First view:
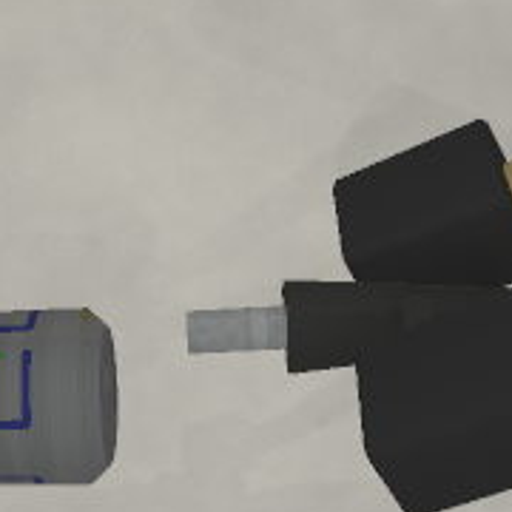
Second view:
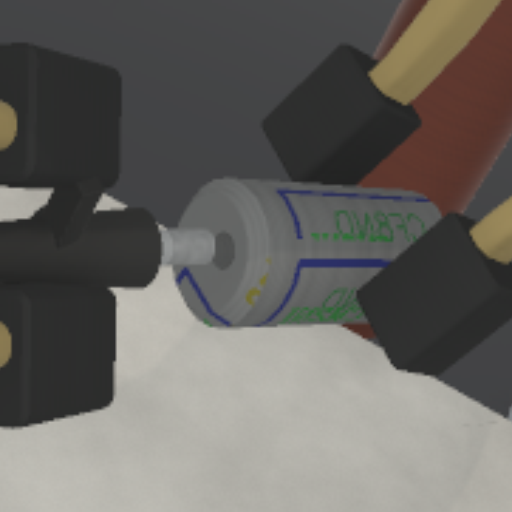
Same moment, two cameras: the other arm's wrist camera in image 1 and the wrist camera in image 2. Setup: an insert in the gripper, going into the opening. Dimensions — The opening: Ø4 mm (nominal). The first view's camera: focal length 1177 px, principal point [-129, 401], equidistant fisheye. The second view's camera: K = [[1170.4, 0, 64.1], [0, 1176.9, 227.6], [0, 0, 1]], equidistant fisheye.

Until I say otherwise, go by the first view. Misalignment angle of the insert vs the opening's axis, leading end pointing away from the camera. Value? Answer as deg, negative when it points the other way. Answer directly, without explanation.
-1

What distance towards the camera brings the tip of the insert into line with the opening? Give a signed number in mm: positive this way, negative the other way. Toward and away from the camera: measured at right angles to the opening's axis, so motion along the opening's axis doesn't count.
-5

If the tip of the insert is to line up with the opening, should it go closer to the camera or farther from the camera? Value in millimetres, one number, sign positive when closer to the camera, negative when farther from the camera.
-5

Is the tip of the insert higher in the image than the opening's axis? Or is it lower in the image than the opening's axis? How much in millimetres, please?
4 mm higher

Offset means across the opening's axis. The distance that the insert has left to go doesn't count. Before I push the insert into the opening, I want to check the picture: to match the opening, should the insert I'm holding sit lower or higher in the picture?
lower

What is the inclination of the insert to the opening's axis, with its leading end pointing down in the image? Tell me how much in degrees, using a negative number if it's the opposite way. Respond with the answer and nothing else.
1

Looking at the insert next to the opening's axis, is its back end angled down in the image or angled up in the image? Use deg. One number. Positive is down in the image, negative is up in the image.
-1
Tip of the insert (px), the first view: [187, 332]
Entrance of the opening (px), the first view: [106, 379]
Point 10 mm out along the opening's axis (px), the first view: [221, 376]
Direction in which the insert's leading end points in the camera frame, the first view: [-0.96, 0.05, 0.29]
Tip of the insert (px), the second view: [204, 246]
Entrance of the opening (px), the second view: [222, 250]
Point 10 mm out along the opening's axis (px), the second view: [147, 249]
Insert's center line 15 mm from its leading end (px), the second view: [77, 249]
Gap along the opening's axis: 7 mm
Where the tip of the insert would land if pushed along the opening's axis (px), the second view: [260, 247]
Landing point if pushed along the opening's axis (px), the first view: [97, 335]
